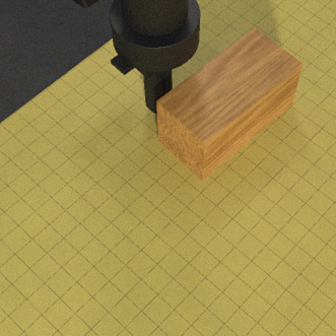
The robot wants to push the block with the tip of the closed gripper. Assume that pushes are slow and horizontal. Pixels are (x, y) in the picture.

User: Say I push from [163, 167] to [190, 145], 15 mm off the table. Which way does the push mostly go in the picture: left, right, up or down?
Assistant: right

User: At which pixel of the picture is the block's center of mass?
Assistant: [229, 103]

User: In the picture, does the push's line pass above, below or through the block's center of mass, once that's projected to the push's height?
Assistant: Through it

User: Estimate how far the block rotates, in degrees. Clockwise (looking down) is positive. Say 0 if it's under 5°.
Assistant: 0
